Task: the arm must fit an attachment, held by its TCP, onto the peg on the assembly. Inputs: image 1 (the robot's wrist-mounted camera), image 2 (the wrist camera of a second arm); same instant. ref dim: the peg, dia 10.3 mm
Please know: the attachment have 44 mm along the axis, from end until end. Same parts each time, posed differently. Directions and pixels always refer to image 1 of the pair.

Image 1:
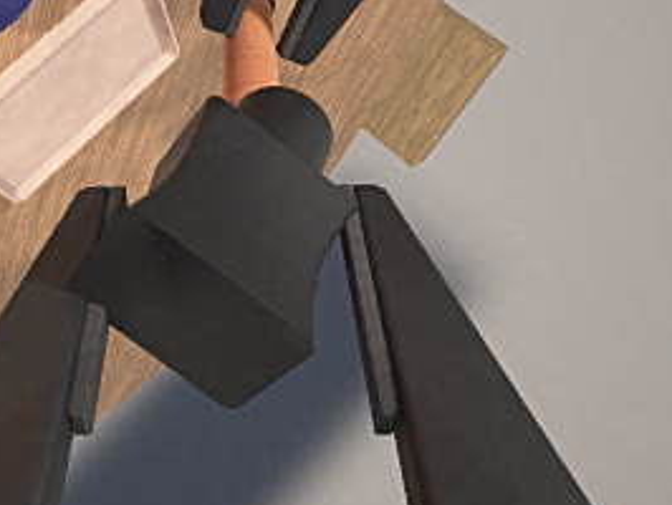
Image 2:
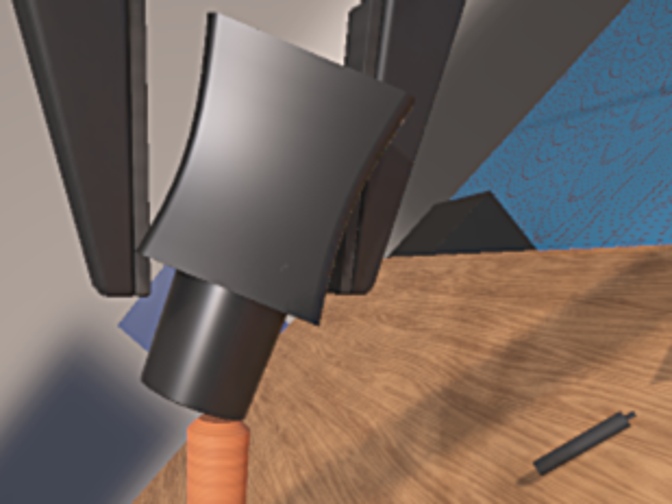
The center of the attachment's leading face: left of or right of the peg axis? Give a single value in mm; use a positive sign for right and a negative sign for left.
4.8
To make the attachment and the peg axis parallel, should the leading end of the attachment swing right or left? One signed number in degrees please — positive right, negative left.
-18.3
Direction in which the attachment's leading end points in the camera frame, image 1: [0.33, -0.52, 0.78]

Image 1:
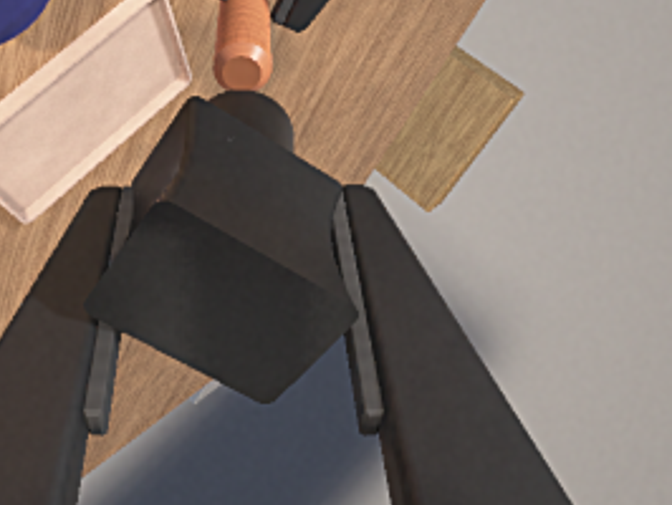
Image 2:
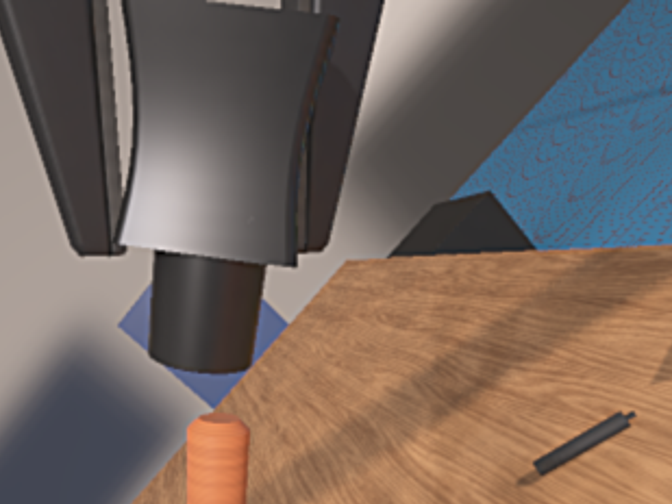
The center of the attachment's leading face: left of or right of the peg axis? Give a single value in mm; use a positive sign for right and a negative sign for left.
0.3
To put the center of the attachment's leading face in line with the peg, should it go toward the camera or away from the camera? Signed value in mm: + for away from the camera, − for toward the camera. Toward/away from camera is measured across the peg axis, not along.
-7.6
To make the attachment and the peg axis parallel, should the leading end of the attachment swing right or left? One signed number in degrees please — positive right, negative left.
-2.9
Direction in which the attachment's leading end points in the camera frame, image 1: [0.09, -0.48, 0.87]

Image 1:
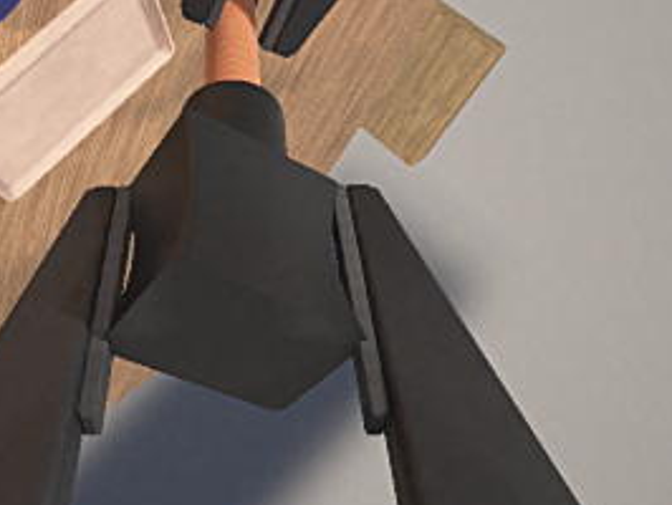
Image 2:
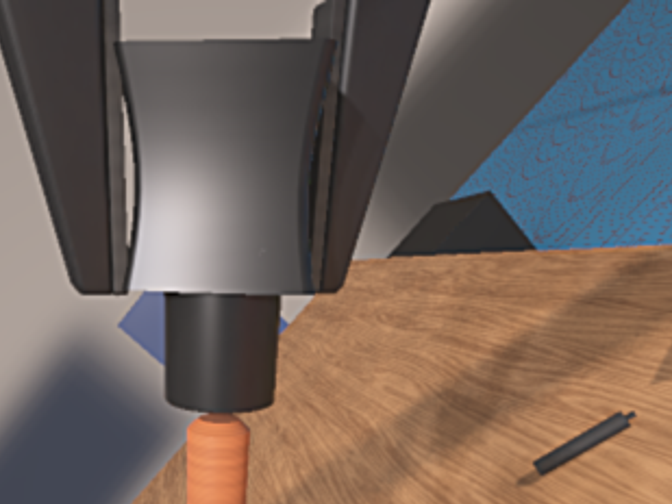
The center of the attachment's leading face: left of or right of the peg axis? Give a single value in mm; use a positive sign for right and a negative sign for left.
0.0
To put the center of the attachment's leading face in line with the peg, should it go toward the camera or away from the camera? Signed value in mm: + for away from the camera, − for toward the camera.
0.0
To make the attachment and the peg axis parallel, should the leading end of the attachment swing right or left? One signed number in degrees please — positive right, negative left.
0.0
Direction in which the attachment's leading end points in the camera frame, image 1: [0.01, -0.64, 0.77]

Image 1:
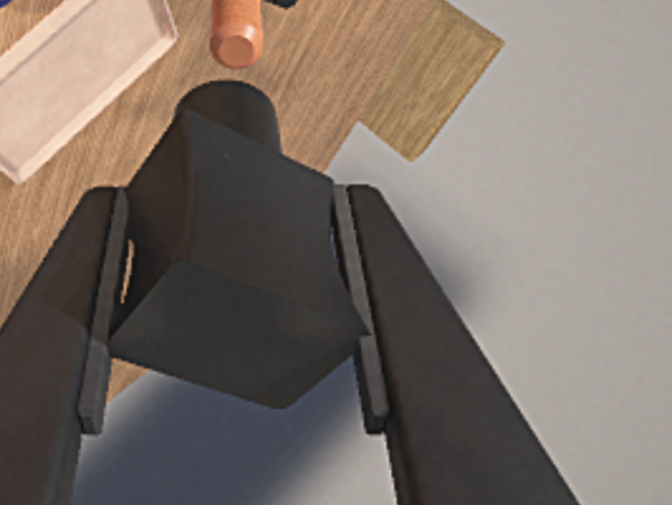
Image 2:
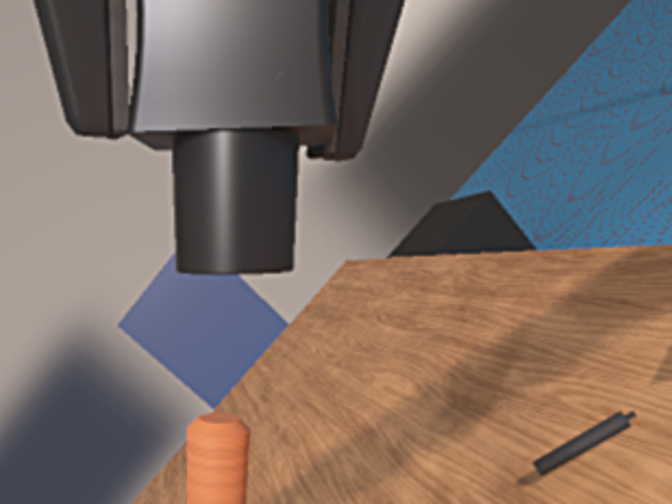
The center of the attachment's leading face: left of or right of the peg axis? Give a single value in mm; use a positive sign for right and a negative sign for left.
-2.2
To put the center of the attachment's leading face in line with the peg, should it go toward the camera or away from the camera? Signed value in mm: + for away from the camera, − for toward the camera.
-0.8
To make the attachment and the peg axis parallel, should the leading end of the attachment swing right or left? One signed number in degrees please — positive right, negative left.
2.1
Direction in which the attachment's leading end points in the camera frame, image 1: [-0.03, -0.63, 0.77]

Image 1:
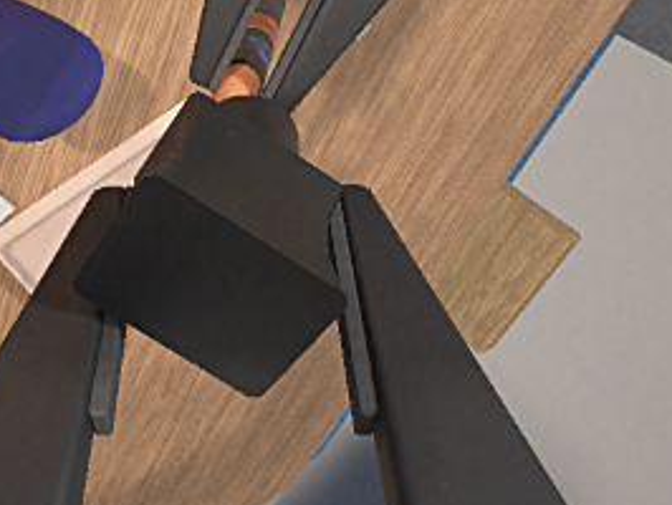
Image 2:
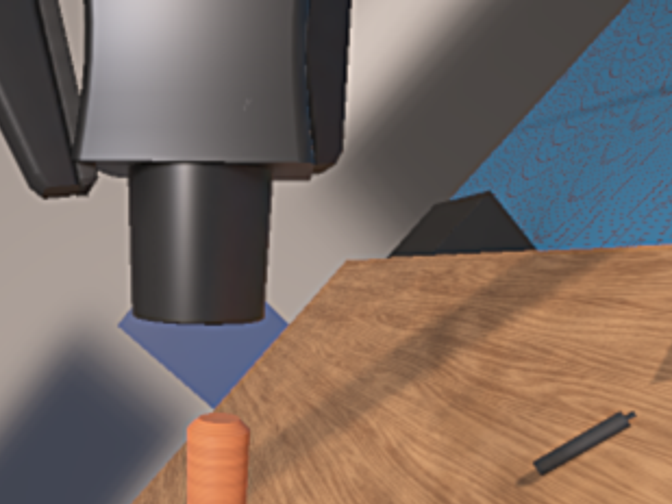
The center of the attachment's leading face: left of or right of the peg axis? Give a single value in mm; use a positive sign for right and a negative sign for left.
5.3
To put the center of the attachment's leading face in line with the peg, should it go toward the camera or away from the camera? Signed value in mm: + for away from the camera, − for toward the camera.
11.1
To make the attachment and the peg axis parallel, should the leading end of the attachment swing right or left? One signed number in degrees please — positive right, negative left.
-0.2
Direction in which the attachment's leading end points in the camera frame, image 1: [0.14, -0.41, 0.90]

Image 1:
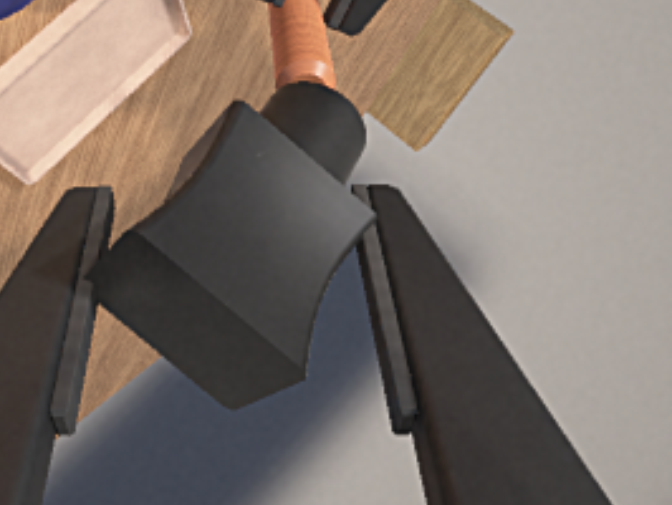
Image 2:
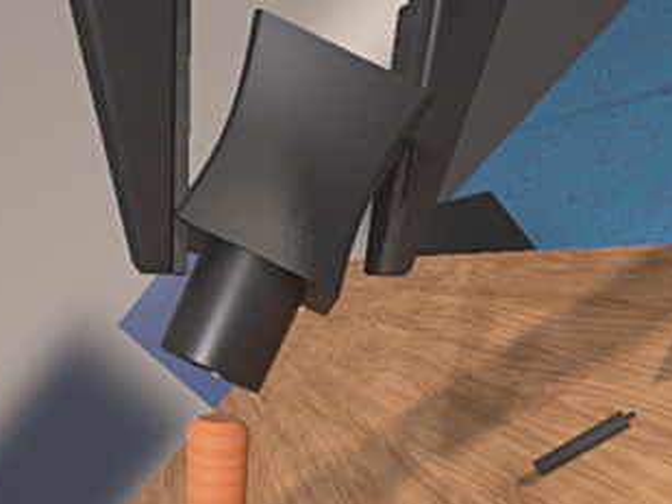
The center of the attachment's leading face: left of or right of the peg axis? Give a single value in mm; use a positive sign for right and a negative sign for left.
0.6
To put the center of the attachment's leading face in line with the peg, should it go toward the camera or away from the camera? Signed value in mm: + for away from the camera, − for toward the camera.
-2.3
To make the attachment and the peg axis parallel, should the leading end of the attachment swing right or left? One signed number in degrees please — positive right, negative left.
-26.1
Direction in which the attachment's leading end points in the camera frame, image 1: [0.45, -0.59, 0.67]
